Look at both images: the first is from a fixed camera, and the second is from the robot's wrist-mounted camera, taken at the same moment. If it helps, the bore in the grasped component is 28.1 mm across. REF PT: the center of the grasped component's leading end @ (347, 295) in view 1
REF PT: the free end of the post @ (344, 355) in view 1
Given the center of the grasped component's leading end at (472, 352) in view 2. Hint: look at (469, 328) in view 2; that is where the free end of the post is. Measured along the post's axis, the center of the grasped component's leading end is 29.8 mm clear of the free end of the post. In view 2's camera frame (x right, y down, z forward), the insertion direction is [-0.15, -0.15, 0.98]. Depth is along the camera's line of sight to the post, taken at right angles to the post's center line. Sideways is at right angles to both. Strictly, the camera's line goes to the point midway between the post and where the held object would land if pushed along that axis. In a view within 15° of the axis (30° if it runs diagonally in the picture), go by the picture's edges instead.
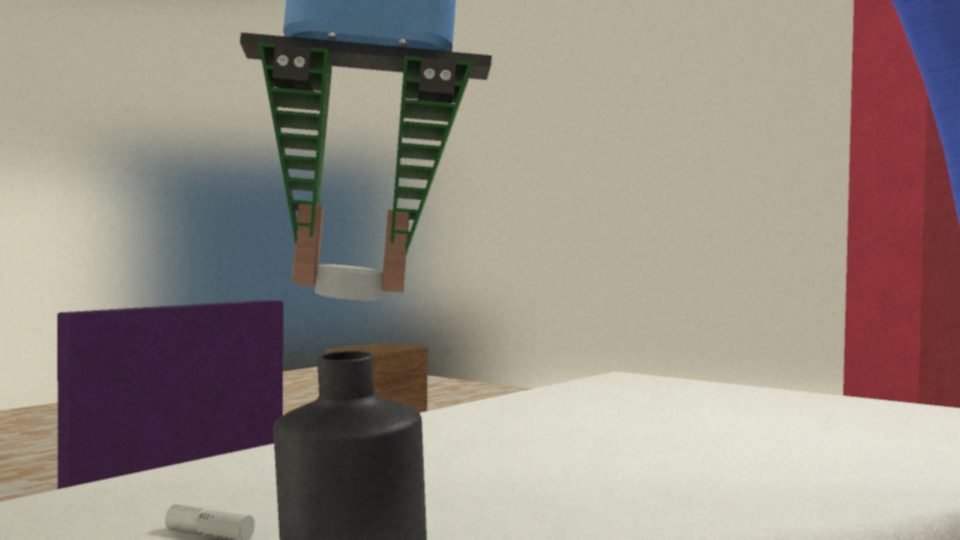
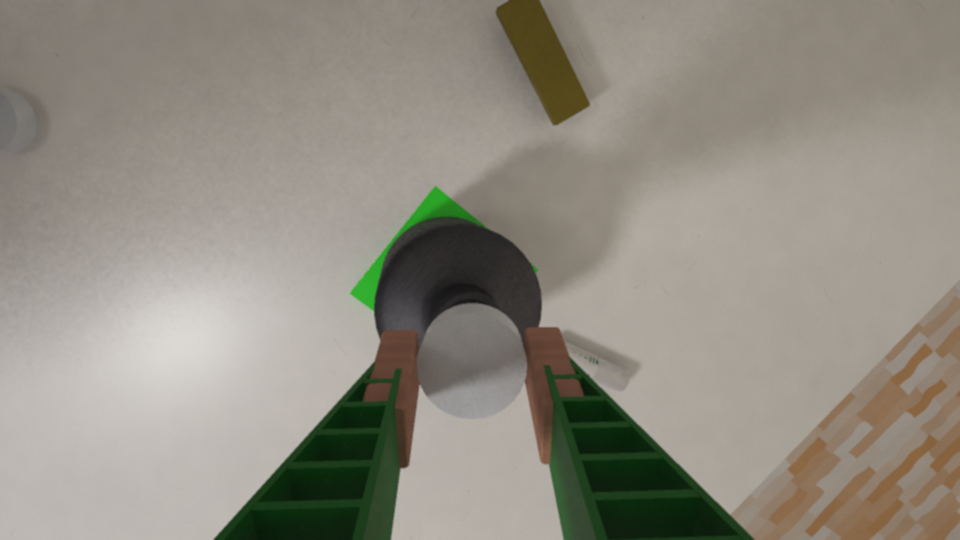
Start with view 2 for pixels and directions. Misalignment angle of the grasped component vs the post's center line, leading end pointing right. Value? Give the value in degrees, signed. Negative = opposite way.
8
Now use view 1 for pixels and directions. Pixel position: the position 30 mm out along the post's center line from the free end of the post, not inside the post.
(342, 295)
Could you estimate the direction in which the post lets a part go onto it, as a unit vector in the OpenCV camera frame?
[0.03, 0.99, 0.10]
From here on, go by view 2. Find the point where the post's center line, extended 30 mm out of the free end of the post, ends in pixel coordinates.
(481, 352)
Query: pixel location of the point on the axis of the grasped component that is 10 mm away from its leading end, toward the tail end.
(471, 363)
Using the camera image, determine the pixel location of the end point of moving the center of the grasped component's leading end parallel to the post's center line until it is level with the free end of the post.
(462, 328)
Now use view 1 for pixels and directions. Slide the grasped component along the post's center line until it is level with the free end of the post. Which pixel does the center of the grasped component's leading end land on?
(350, 355)
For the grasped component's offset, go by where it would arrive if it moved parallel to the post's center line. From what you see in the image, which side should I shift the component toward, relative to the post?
The left
